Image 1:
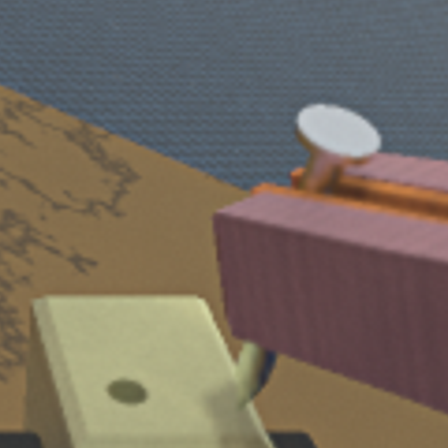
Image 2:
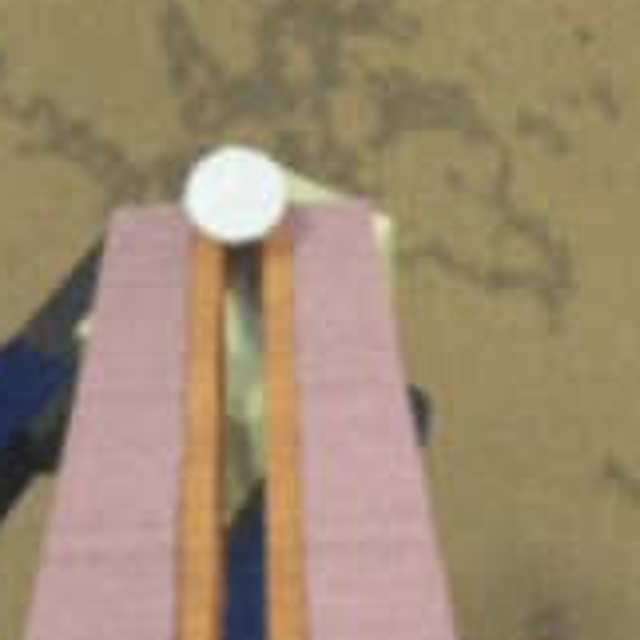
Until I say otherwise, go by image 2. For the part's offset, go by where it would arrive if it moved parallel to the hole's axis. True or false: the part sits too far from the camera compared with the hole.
False
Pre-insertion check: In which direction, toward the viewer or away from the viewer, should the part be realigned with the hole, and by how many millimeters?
Away from the viewer, 8 mm
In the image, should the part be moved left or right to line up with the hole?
Left
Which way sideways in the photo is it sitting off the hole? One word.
right
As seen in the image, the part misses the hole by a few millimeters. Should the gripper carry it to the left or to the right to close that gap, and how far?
To the left, 5 mm
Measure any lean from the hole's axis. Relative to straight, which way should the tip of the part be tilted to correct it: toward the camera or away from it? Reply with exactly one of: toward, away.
toward
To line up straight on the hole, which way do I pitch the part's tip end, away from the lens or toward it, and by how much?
Toward the lens, 12°
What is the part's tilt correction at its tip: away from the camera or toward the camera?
The tip needs 12° toward the camera.
